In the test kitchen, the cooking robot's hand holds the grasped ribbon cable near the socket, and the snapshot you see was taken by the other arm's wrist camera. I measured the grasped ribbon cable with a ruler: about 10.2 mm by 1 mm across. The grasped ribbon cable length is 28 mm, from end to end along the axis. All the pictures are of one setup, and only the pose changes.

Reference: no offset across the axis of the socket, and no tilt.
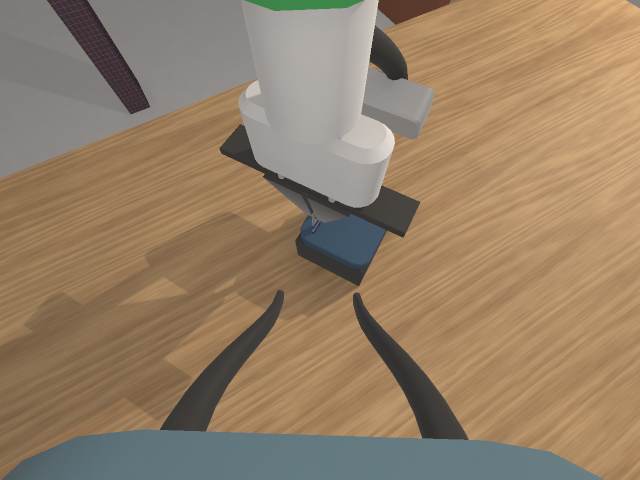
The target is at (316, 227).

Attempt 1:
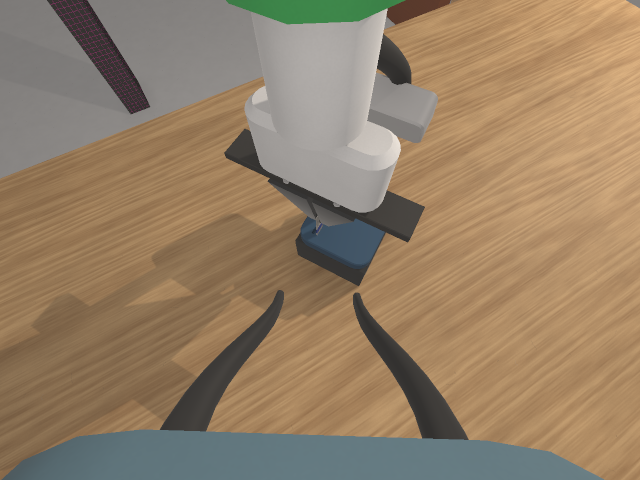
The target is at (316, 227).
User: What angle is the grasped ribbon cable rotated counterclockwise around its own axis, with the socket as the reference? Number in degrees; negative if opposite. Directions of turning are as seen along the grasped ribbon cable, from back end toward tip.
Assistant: 0
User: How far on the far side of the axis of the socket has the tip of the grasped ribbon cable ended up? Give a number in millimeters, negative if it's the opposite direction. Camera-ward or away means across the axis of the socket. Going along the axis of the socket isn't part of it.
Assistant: -2
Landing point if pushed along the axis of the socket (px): (319, 230)
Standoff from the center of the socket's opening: 0 mm

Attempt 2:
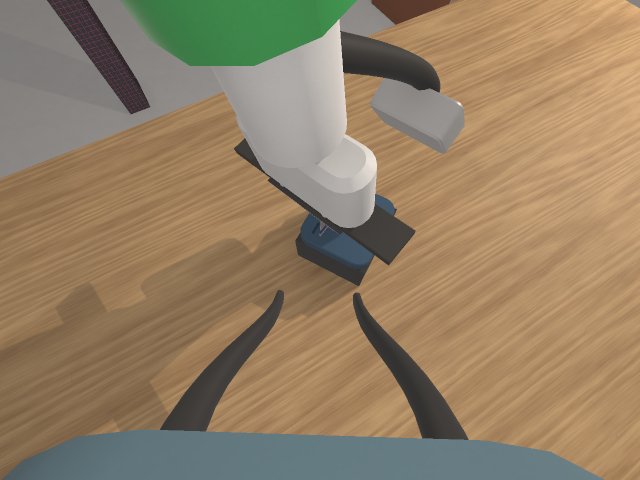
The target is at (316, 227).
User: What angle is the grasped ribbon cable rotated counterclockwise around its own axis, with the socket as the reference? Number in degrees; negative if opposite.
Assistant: -8
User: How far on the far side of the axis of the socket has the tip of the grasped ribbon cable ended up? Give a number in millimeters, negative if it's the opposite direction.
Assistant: -3
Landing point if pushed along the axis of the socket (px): (323, 231)
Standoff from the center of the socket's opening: 0 mm

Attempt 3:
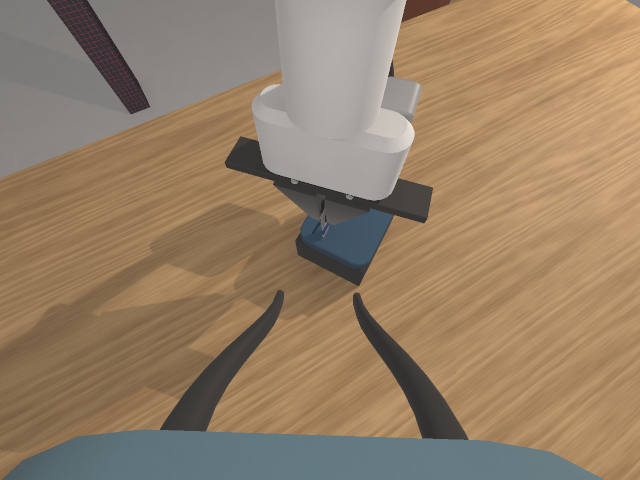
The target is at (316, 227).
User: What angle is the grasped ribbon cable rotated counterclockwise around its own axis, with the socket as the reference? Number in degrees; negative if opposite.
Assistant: 5
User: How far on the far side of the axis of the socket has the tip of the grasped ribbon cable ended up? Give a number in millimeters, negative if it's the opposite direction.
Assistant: -5
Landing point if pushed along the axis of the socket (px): (325, 233)
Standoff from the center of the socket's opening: 1 mm

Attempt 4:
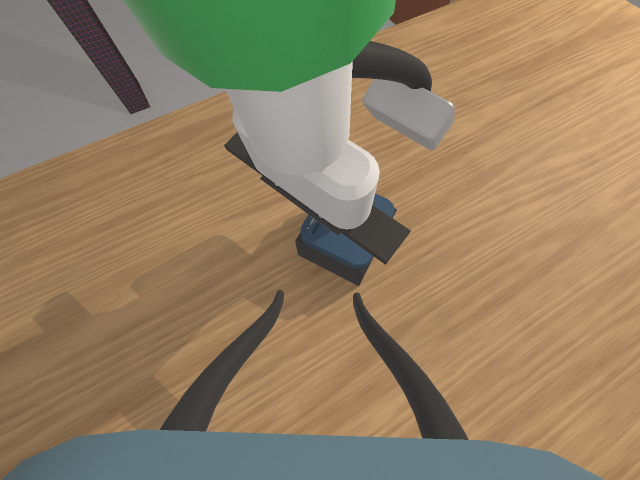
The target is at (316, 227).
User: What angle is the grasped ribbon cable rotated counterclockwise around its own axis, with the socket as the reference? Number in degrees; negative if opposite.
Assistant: -10
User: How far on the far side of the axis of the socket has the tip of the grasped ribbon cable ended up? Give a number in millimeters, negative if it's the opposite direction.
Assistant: 2
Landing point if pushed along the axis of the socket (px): (311, 225)
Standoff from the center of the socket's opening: 1 mm
